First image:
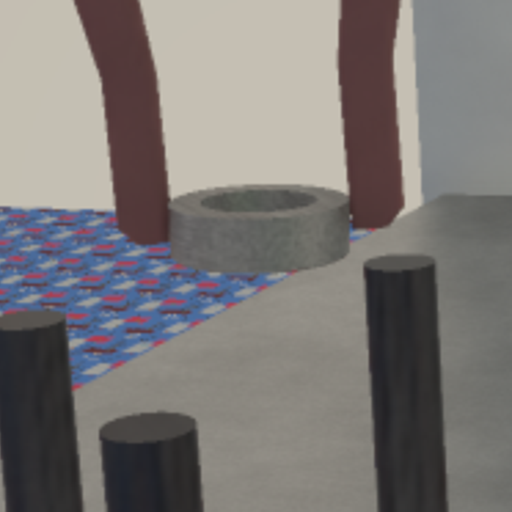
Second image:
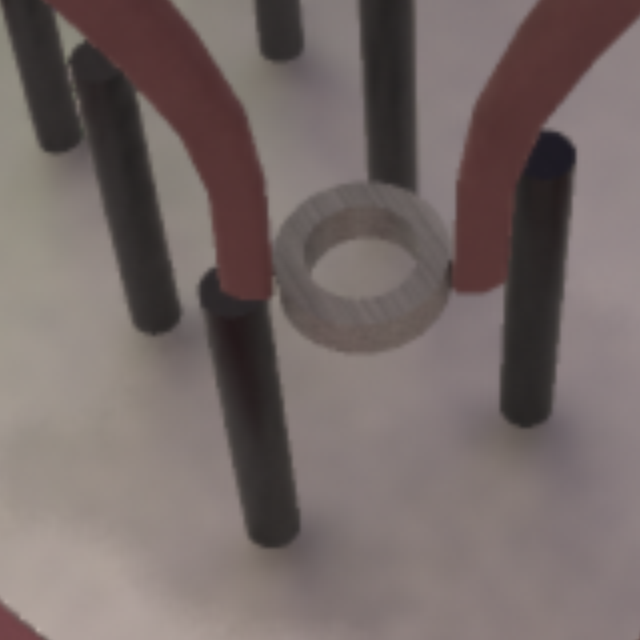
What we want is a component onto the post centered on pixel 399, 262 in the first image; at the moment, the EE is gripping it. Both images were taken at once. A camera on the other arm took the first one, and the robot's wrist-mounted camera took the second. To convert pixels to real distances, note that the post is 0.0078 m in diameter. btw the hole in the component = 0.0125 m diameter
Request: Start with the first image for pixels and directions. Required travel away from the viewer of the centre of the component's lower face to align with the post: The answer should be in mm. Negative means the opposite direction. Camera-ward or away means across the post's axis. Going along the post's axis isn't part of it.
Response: -2.0

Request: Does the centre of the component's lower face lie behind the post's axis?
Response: Yes

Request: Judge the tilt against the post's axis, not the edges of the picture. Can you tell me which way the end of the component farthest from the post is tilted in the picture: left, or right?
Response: Right

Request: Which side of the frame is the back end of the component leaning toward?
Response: Right

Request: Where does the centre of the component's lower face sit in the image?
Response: (260, 254)

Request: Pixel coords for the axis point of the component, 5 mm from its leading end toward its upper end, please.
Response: (259, 208)

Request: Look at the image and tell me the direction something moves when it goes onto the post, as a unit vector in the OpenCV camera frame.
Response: [0.06, 0.98, 0.20]

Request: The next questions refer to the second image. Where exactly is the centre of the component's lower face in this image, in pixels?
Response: (365, 282)

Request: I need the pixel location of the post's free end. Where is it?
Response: (232, 288)

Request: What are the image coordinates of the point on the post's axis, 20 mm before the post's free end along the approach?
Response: (213, 175)

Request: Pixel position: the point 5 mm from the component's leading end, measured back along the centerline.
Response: (361, 256)

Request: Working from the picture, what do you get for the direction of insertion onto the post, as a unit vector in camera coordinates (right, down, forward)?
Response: [0.00, 0.58, 0.82]

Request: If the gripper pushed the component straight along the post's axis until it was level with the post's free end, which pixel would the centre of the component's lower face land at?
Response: (365, 290)

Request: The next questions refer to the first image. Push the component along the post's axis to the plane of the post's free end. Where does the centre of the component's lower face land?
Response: (261, 266)
